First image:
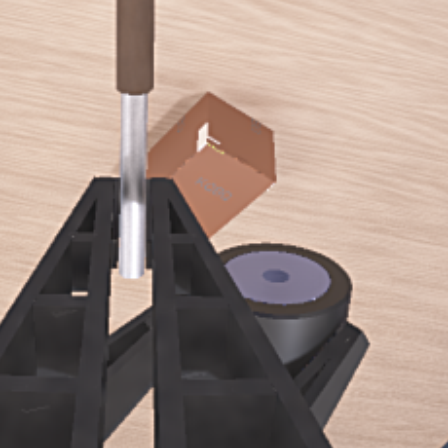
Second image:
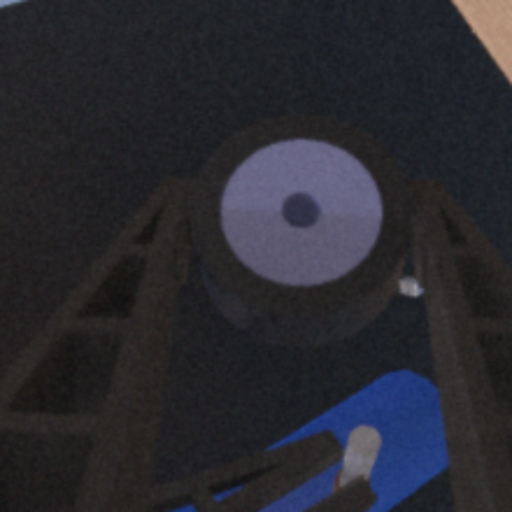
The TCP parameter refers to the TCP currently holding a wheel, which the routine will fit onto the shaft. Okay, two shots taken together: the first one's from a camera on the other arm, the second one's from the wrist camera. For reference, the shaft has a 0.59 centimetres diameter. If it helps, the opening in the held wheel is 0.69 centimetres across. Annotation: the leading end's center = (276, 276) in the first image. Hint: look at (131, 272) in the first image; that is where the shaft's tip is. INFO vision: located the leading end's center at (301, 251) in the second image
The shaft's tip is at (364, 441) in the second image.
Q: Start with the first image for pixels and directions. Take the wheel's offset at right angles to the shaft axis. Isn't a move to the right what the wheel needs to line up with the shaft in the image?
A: No
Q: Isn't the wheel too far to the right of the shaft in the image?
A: Yes
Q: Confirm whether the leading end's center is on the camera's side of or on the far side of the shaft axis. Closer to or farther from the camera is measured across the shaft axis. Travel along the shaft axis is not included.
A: far side
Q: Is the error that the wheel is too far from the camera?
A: Yes
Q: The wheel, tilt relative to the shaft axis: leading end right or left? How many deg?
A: 0°
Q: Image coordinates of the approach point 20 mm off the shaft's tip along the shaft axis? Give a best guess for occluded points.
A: (130, 344)
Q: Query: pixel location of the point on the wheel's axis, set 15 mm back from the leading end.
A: (270, 327)
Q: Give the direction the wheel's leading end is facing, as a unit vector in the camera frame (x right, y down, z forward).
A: [0.01, -0.93, -0.36]
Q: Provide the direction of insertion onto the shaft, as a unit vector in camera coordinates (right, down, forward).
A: [0.01, -0.93, -0.36]
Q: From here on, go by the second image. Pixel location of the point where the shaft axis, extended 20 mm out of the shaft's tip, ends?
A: (371, 416)
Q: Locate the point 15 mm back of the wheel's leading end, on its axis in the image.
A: (301, 218)
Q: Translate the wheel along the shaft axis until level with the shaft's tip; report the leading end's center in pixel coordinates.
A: (301, 262)
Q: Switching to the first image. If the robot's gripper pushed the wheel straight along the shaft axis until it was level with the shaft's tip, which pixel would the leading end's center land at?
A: (278, 255)
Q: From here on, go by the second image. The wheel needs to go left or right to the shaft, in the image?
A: Right
